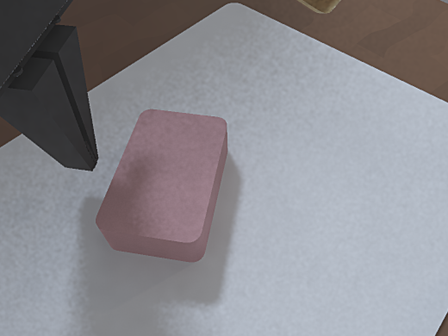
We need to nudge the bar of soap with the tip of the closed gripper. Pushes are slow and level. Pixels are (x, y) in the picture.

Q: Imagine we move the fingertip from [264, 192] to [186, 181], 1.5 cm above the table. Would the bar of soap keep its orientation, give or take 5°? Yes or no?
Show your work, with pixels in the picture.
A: In the picture, it goes mostly left.
The center of mass is at [170, 180].
The push's line passes through the center of mass.
Pushing left, through the center of mass, slides it with almost no turn.
Answer: Yes
